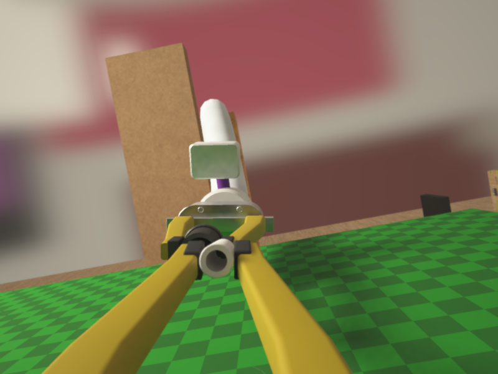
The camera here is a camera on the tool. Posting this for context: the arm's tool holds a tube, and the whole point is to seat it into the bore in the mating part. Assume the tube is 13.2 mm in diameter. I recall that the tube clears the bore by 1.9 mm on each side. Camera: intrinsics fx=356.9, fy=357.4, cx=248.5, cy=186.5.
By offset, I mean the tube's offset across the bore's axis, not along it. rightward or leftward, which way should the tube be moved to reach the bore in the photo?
leftward
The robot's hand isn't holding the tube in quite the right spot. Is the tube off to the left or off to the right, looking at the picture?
It's off to the right.
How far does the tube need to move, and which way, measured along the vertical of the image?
1 mm toward the bottom
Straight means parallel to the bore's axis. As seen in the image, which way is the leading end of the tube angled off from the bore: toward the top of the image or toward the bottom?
bottom
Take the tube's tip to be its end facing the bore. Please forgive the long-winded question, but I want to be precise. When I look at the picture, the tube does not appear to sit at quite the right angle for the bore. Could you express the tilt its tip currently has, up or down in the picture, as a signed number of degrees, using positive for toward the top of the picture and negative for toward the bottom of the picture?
-8.4°
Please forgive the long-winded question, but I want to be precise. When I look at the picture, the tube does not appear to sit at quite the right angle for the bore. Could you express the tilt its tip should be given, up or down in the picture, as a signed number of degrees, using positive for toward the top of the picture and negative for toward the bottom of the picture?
+8.4°
